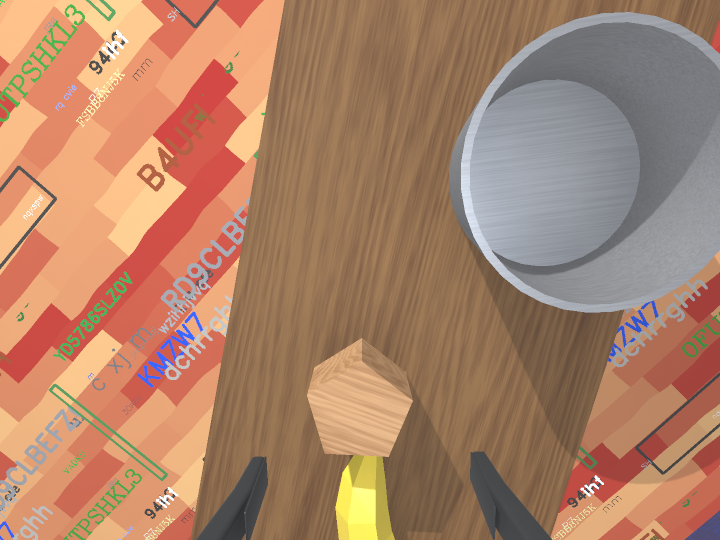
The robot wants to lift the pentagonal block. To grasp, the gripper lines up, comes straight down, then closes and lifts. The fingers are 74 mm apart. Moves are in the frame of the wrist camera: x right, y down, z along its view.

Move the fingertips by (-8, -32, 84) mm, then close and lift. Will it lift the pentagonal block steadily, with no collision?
No.

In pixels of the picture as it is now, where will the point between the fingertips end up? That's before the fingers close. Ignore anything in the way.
(351, 343)

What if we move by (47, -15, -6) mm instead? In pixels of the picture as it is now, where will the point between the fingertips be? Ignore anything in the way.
(504, 431)

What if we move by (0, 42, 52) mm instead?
(366, 508)
